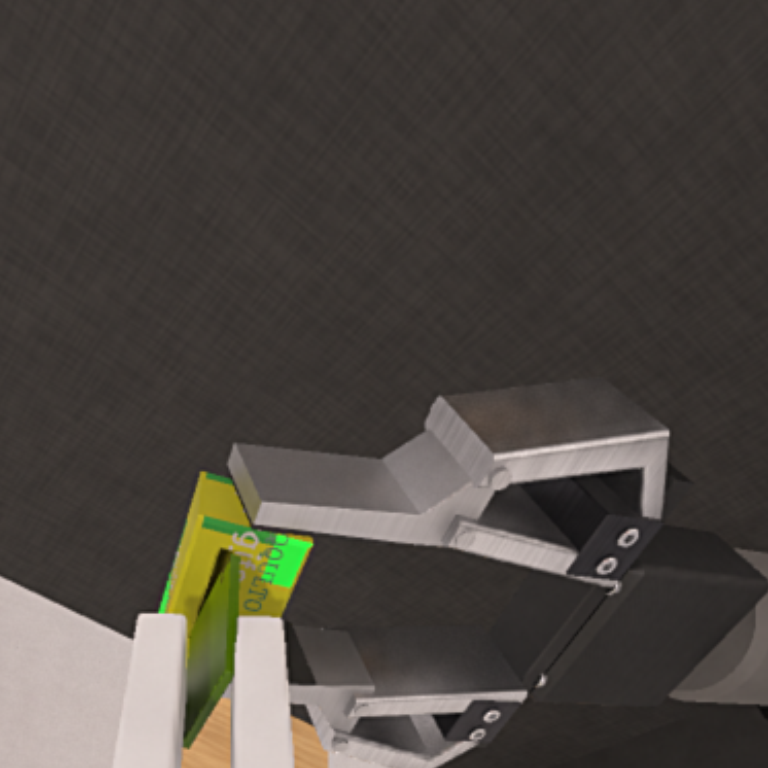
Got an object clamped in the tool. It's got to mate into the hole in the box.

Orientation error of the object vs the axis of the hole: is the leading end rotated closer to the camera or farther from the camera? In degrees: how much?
5° closer

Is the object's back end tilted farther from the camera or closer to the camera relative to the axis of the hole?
Farther

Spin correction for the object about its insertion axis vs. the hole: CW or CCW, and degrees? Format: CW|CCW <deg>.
CCW 5

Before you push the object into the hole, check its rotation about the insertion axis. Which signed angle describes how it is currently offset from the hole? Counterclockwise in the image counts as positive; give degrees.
-5°

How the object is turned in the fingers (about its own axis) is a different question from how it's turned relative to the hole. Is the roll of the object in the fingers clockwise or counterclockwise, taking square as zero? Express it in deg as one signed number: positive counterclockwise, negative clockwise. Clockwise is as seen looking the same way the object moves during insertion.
-20

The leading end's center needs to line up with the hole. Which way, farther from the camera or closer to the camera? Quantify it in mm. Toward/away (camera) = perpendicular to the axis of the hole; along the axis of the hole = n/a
3 mm farther

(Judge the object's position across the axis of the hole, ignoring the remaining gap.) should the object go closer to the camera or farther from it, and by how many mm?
farther from the camera, 3 mm
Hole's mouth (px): (210, 597)
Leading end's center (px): (214, 595)
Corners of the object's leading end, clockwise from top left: (230, 552), (240, 555), (199, 633), (190, 630)
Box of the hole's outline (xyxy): [190, 549, 233, 640]
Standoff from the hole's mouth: 4 mm
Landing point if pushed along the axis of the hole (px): (214, 585)
